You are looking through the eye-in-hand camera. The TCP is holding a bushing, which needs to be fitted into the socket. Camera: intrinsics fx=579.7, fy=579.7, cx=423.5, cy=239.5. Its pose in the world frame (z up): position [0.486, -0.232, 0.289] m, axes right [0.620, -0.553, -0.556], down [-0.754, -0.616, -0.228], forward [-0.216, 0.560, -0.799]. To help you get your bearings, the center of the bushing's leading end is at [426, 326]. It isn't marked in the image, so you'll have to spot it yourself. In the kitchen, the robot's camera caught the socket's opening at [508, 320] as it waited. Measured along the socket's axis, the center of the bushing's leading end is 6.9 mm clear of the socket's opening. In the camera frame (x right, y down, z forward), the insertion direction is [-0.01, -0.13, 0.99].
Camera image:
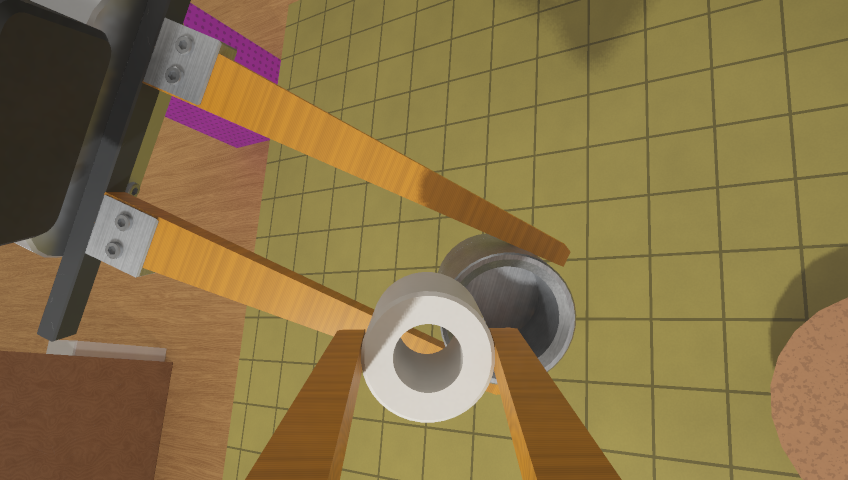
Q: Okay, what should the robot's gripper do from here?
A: Tilt the bushing's tail end 2.4 degrees away from the viewer, pivoting on its leading end. Move the bushing 17.4 mm to the right and 6.0 mm away from the viewer. Then slide it straight in.

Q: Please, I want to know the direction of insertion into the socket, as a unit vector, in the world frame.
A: [-0.12, 0.64, -0.76]

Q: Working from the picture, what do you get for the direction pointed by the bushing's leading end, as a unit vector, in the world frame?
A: [-0.15, 0.61, -0.77]

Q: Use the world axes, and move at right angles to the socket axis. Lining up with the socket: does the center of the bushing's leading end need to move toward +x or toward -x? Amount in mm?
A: +x, 10.8 mm
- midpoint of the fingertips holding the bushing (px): [427, 338]
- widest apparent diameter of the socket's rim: 106 px
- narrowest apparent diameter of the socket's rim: 102 px
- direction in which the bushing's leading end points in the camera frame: [0.00, -0.09, 1.00]
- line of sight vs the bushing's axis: 13.4 degrees
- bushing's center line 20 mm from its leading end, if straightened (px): [427, 357]
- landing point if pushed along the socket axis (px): [426, 317]
